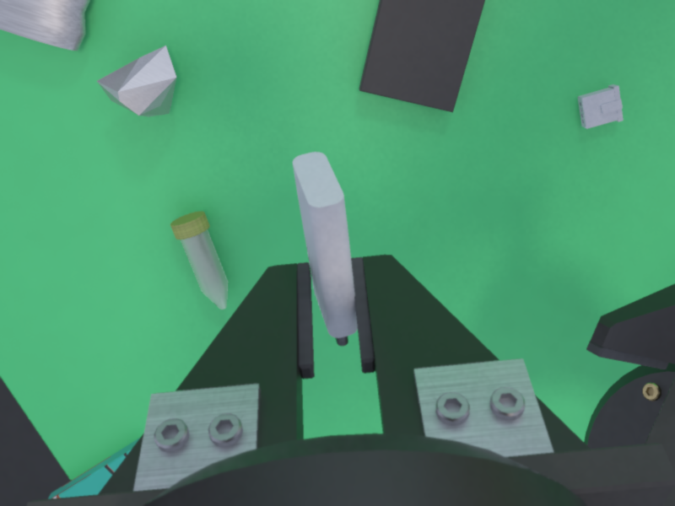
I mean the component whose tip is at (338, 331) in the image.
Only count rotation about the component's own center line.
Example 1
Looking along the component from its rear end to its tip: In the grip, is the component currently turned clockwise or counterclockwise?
Counterclockwise
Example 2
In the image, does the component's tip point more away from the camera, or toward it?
Away
